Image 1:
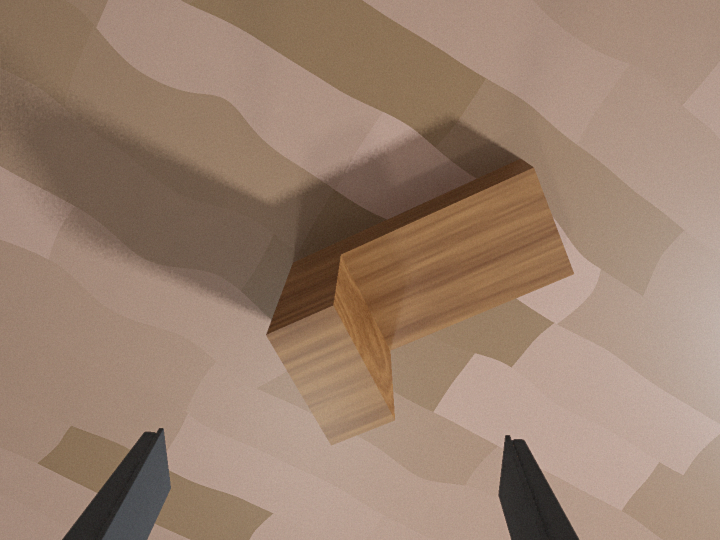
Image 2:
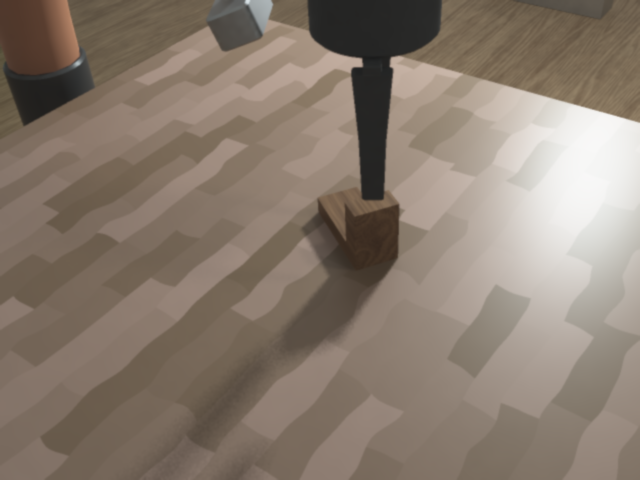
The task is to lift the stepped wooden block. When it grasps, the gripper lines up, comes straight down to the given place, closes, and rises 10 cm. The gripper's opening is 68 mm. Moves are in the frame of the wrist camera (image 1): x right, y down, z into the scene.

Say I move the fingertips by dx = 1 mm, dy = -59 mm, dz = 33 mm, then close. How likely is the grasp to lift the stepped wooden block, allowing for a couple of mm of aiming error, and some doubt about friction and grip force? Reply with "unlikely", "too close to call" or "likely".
unlikely

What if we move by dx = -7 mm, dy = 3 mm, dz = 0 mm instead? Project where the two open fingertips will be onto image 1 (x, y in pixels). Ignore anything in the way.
[135, 475] and [468, 482]

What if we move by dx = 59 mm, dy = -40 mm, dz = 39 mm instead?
[432, 262] and [685, 266]

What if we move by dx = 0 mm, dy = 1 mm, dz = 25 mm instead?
[200, 428] and [477, 434]

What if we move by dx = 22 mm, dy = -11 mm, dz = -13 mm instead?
[264, 420] and [640, 427]

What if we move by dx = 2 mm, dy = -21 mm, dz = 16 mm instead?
[197, 346] and [491, 352]

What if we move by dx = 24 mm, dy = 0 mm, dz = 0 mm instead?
[284, 458] and [618, 465]
